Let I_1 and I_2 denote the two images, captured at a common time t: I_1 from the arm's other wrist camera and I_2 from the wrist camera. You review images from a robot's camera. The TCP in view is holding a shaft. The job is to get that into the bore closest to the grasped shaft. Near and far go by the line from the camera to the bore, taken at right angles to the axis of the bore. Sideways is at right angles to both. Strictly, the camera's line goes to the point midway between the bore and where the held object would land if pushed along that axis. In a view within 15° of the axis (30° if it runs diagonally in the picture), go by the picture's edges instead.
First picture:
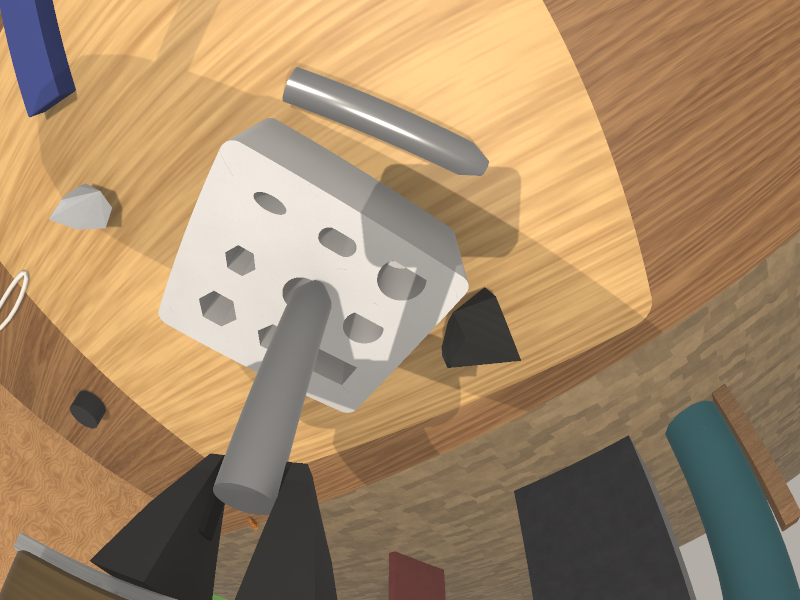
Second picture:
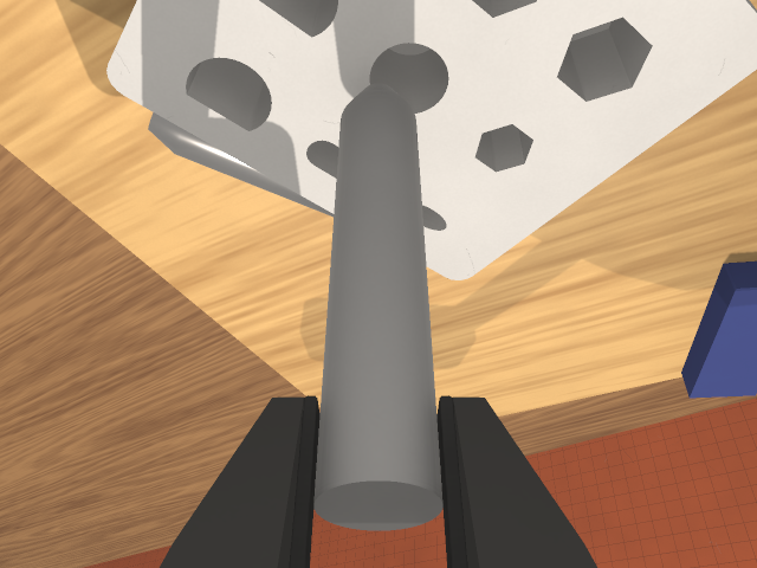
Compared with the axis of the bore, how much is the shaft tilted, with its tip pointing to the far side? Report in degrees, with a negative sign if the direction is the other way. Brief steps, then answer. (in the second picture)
If it were straight, the shaft would be seen about 33° from end-on
It's seen about 32° from end-on
Its tail end leans 33 - 32 = 1° to the near side, so its tip points to the far side
Answer: +1

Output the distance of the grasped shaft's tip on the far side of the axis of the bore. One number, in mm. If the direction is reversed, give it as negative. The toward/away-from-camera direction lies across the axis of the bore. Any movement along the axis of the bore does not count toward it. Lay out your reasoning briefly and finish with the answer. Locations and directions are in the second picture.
The second picture: tip at x=378, y=99, bore at x=409, y=80
The first picture: tip at x=316, y=288, bore at x=302, y=295
Let g be the gap along the axis, d the offset away from the second picture's camera, and s the offset to the right in the second picture
s ≈ -7.1 mm
In the second picture it looks 4.5 mm out along the axis: 0.52 g + 0.85 d + 0.04 s = 4.5
In the first picture it looks -4.7 mm out along the axis: 0.59 g - 0.74 d + 0.33 s = -4.7
Solving: g = 1.7 mm, d = 4.6 mm
Answer: +4.6

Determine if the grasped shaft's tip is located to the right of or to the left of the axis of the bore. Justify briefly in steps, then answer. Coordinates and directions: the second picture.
Tip at x=378, y=99, bore at x=409, y=80
Gap along the axis ≈ 1.7 mm
Pushed straight in, it lands at x=378, y=95
Its miss has a component of 29.4 px left
Scale that way ≈ 4.13 px/mm
Offset = 29.4 / 4.13 = 7.1 mm
Answer: left

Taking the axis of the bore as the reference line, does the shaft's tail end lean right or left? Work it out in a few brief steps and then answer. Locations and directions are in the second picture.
Tip at x=378, y=99
50 mm back along its center line: x=378, y=246
If it were straight, that would be at x=366, y=247
The difference has a component of 11.9 px right
At about 5.26 px/mm, that's 11.9 / 5.26 = 2.3 mm
Its tail end leans asin(2.3 / 50) = 3° that way, so its tip points left
Answer: right
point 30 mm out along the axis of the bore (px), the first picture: x=288, y=338
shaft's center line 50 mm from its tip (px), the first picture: x=286, y=369
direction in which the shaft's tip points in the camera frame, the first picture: [0.04, -0.57, 0.82]
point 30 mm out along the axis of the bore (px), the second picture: x=407, y=158
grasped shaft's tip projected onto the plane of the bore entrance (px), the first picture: x=316, y=286

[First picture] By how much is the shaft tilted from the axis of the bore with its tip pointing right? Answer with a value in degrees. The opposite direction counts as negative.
+2

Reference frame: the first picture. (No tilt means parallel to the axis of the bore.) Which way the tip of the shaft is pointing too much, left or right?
It points too much to the right.
